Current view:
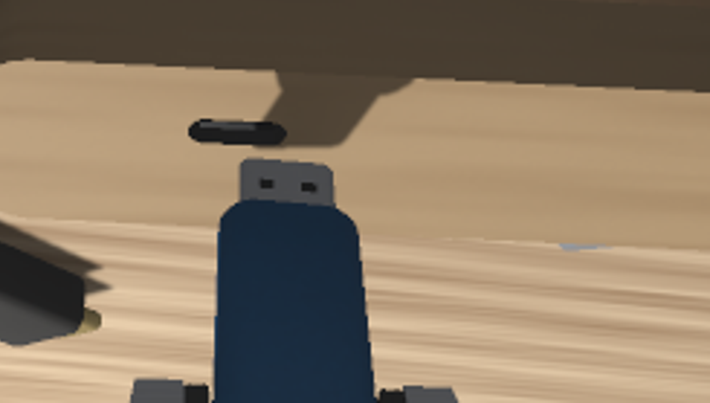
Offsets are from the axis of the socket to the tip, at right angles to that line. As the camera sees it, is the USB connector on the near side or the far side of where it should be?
the far side
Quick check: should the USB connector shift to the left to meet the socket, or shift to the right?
It should shift to the left.
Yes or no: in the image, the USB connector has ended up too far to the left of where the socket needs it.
No
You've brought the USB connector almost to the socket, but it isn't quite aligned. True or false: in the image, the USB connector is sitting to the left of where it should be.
False
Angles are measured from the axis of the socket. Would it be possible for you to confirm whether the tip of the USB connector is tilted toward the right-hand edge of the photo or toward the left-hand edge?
It is tilted toward the right-hand edge.
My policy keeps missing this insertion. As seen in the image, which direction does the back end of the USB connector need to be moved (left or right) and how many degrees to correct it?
Right, 3 degrees
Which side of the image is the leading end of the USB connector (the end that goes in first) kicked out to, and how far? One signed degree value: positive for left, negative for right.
-3°
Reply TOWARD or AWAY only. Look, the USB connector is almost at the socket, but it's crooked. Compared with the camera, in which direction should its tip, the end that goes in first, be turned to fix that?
TOWARD
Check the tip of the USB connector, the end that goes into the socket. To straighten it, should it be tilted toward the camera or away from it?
Toward the camera
